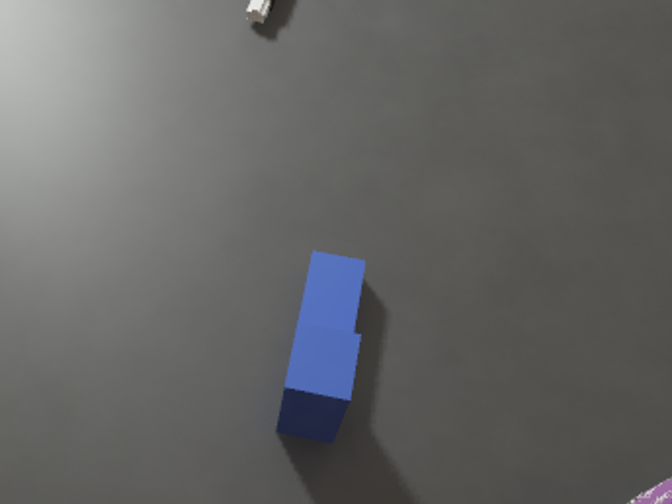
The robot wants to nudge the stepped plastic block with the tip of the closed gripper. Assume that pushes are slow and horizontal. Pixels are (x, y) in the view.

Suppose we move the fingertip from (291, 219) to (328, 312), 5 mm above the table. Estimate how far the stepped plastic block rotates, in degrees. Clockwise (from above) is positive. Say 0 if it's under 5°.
25
